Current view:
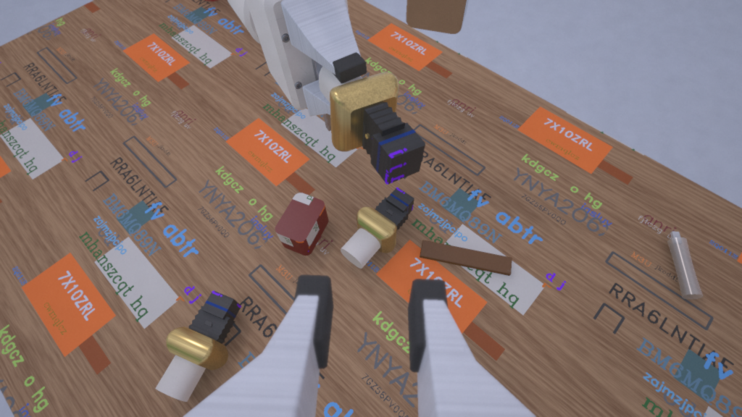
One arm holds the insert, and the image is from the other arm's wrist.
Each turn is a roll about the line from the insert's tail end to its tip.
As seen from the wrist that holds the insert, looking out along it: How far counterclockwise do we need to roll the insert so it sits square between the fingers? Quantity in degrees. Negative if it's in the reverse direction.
-7

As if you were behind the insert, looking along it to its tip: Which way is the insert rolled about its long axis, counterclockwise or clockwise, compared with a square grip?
Counterclockwise

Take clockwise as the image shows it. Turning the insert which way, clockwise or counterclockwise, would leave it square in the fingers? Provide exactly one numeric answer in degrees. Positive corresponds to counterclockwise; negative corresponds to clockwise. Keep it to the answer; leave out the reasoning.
7
